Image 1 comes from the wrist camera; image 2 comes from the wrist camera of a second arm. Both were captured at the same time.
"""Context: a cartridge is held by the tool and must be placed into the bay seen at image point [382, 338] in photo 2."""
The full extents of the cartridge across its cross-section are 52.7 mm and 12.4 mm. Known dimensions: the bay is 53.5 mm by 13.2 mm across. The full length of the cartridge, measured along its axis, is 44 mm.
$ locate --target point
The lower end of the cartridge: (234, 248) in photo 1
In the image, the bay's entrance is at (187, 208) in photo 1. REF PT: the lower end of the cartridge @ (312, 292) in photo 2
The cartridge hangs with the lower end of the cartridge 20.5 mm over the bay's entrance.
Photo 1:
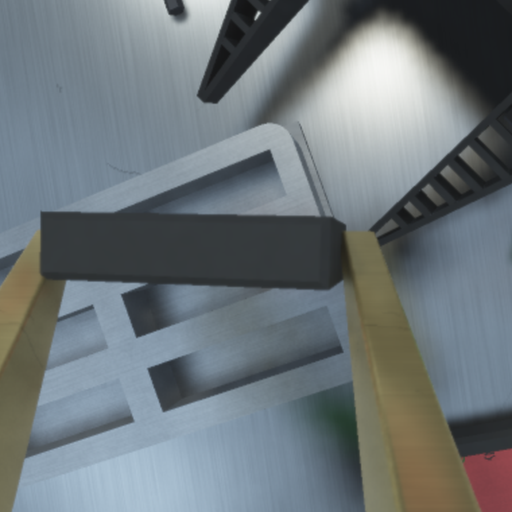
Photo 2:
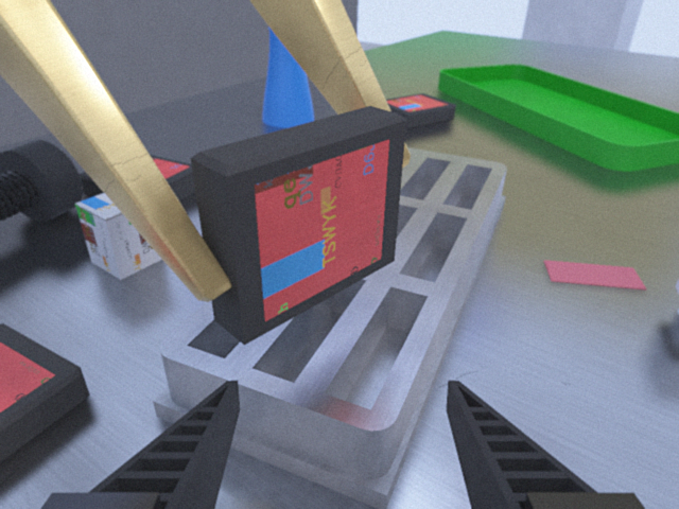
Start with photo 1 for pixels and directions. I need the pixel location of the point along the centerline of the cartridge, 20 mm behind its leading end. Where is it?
(212, 249)
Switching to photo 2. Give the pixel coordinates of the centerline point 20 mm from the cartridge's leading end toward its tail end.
(311, 227)
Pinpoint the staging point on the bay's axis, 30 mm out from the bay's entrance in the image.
(389, 253)
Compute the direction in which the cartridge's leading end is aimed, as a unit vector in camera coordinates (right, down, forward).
[-0.02, 0.85, 0.53]
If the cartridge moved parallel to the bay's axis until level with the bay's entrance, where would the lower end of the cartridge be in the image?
(313, 349)
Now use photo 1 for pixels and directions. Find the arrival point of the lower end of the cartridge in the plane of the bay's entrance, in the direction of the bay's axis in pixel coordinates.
(251, 248)
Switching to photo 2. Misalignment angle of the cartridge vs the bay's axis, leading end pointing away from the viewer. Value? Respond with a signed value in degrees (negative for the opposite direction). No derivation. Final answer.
0
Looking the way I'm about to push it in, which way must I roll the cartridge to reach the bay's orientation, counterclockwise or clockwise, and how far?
Counterclockwise, 22°.
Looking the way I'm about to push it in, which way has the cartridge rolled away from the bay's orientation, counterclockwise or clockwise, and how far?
Clockwise, 22°.
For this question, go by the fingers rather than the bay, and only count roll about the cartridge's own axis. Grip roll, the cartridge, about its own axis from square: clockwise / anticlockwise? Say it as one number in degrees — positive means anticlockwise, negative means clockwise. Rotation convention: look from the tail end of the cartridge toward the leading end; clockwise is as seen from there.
-1
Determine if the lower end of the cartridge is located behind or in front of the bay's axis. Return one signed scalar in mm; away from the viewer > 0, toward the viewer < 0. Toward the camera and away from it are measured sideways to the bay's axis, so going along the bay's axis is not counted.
-5.9
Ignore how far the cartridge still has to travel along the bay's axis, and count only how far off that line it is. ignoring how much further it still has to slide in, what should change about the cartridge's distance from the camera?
make it farther
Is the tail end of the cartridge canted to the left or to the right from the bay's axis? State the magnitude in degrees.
0°
